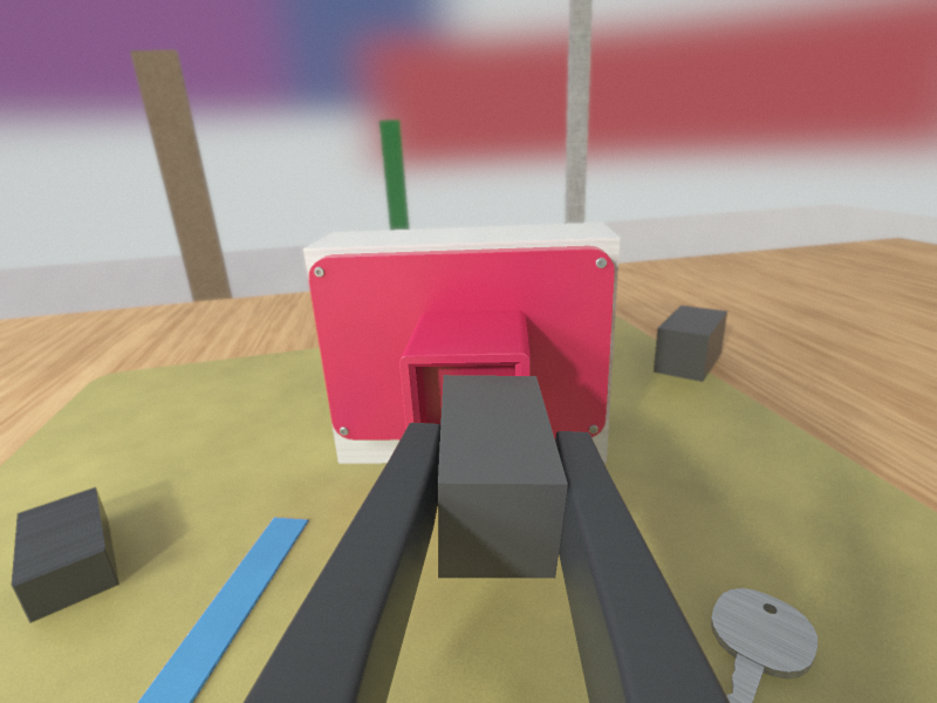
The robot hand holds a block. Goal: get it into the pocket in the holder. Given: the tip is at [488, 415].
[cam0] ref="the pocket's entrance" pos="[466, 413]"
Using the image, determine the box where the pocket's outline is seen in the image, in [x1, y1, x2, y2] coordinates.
[414, 367, 516, 455]

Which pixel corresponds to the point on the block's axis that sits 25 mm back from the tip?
[492, 460]

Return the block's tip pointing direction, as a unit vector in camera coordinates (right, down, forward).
[-0.02, -0.42, 0.91]

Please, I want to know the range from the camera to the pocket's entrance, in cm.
18.2 cm

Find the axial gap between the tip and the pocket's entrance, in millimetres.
3.7

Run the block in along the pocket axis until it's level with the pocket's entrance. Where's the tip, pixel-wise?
[488, 410]

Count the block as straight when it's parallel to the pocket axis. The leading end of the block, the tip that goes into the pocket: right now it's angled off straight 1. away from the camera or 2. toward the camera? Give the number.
2

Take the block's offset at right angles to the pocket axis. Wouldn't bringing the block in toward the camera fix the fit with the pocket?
No

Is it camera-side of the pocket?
Yes.

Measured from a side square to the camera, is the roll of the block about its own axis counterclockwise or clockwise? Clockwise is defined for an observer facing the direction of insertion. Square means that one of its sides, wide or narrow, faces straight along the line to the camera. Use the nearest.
Clockwise

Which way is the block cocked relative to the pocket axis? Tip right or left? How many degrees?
5° left

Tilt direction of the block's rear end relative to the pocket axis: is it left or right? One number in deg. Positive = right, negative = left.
5

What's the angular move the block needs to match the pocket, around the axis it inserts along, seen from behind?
4 degrees counterclockwise
